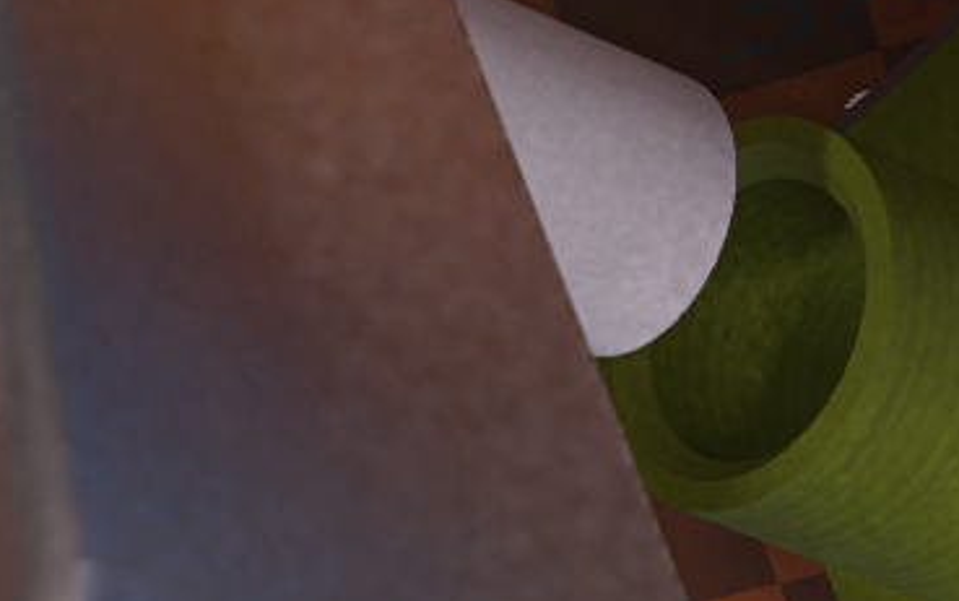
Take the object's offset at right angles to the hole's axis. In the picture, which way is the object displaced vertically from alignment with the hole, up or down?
Up

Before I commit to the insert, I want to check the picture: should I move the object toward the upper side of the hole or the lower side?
Move it toward the lower side in the picture.

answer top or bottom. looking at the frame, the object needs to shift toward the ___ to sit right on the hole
bottom
